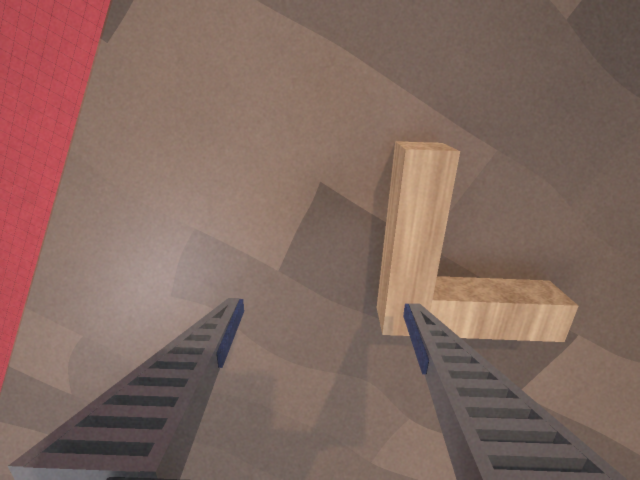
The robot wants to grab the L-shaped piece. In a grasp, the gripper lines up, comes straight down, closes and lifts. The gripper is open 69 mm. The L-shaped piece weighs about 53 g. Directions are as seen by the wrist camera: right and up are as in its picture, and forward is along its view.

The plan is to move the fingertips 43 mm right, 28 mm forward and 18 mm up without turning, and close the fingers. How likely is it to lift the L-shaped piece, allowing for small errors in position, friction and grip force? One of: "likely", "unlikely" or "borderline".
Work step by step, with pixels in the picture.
Open fingertips: [340, 260] and [475, 264]
Their height above the table: 10 mm
Way in: clear.
The fingers overlap it by 15 mm from their tips.
Width at the pads: 21 mm
Once gripped, the pads press on it head-on.
Weight: about 53 g
Center of mass: [446, 272], 19 mm horizontally from the middle of where it's gripped
The pads can hold that.
Answer: likely

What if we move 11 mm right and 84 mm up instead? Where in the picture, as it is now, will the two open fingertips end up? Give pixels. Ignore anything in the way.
[269, 112] and [429, 115]

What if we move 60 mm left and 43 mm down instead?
[105, 404] and [264, 410]
